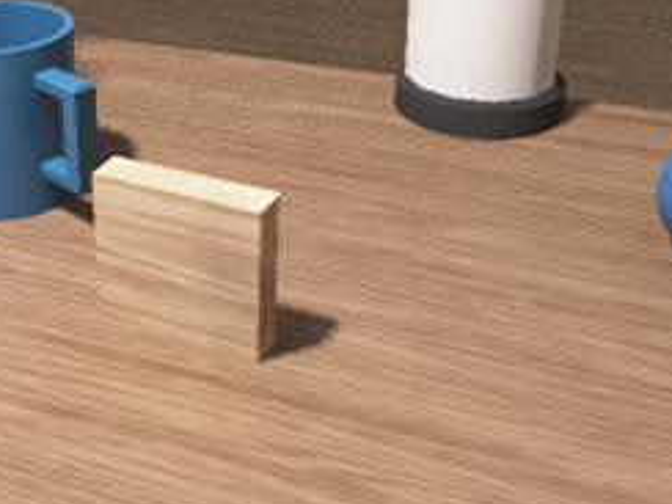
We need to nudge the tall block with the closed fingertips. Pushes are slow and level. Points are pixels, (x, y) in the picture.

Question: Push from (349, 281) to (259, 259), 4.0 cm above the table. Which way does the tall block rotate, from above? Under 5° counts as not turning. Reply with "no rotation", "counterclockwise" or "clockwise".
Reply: no rotation

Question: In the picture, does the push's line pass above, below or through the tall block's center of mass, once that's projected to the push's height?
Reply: Through it

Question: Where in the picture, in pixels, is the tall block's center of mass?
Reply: (184, 258)

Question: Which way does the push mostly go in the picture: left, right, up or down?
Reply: left
